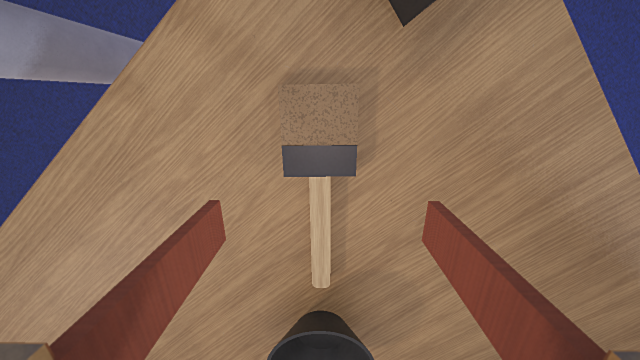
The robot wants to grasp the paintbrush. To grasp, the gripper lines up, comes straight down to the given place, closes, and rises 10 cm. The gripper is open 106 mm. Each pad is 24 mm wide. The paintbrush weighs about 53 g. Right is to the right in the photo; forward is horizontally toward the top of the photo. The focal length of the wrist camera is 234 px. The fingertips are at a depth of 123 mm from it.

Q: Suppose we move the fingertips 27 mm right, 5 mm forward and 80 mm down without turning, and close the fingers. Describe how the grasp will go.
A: A finger hits the paintbrush on the way in.
